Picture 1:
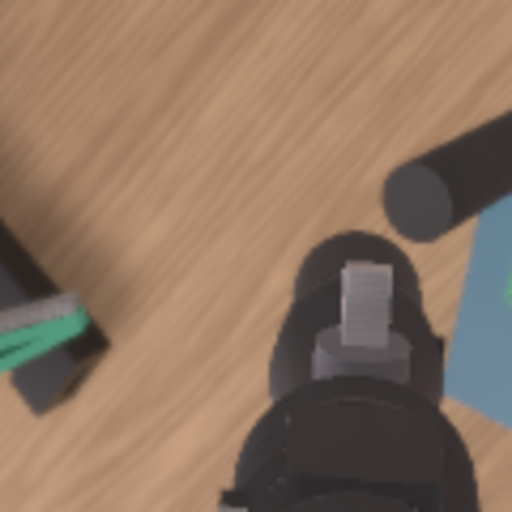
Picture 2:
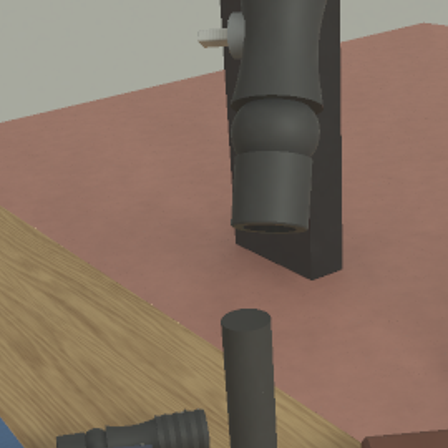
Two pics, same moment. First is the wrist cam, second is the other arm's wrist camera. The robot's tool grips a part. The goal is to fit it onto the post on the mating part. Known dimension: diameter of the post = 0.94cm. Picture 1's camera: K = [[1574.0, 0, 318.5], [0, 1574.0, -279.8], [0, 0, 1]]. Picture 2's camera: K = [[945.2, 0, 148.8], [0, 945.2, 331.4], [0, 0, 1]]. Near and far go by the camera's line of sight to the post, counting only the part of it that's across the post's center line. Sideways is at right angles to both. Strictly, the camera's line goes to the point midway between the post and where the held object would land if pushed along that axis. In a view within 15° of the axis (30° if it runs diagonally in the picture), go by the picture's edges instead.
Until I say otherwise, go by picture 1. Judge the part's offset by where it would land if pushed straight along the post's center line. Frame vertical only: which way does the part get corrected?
Toward the top
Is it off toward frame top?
No
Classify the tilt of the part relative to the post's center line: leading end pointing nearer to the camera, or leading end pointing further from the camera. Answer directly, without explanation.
Further
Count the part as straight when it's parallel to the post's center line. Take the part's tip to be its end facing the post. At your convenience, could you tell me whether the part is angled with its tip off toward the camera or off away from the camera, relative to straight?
Away
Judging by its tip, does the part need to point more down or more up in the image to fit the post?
down
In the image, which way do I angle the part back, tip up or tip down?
Tip down
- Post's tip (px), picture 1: (416, 203)
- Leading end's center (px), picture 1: (357, 293)
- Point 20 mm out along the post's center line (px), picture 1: (328, 252)
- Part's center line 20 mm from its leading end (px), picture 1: (356, 371)
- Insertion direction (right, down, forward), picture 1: [0.52, 0.00, 0.85]
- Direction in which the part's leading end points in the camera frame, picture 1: [0.03, 0.00, 1.00]
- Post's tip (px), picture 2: (245, 319)
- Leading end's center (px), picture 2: (269, 228)
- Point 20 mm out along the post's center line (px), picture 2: (239, 219)
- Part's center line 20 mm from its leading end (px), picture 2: (276, 117)
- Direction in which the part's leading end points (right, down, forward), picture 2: [-0.06, 1.00, -0.02]
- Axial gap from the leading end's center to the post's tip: 17.5 mm
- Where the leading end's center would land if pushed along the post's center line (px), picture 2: (273, 315)
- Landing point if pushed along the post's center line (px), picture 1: (432, 247)
